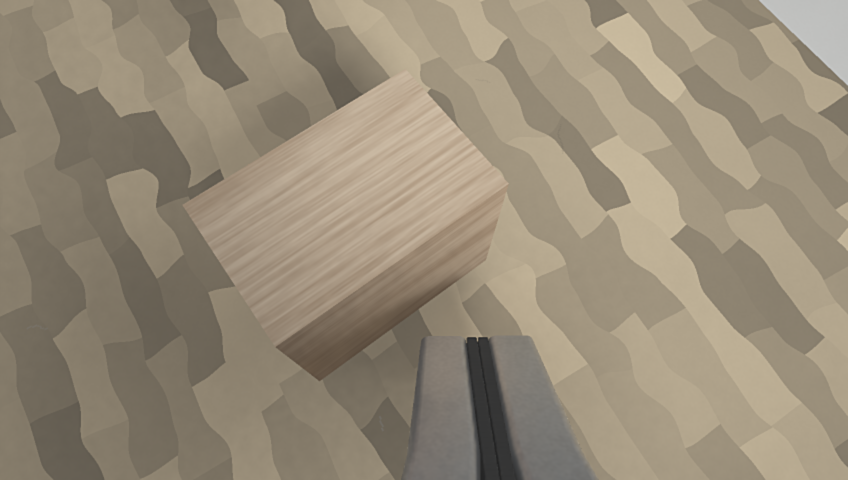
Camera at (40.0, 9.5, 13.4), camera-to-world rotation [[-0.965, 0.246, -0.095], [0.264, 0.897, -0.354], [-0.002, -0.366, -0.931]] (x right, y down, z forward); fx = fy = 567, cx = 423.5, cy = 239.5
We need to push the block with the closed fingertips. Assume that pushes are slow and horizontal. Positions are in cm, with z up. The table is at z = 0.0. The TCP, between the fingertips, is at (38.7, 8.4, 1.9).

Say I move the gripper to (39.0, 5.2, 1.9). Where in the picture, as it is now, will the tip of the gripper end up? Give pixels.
(420, 242)

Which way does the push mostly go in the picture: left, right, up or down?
up

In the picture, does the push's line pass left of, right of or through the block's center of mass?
Right of it

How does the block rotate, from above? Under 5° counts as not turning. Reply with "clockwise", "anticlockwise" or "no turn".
anticlockwise

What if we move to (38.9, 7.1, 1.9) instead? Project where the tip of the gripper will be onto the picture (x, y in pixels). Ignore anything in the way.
(445, 324)

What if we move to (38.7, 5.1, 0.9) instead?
(429, 249)
